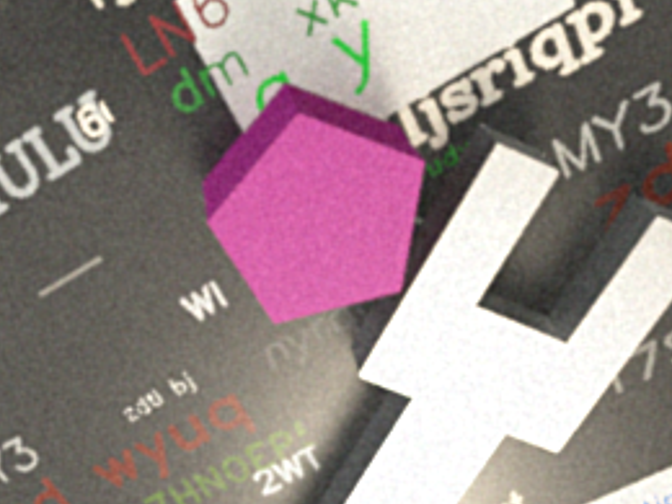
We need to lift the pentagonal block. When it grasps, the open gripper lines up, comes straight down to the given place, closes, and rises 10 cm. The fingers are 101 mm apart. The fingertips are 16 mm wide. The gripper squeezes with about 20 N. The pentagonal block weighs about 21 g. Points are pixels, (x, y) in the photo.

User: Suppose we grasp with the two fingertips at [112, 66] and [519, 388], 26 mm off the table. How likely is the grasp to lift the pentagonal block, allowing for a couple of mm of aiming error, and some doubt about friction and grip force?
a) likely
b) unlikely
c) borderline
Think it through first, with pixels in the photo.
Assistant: Way in: clear.
Between the pads: nothing. They close 4 mm short of it.
Answer: b
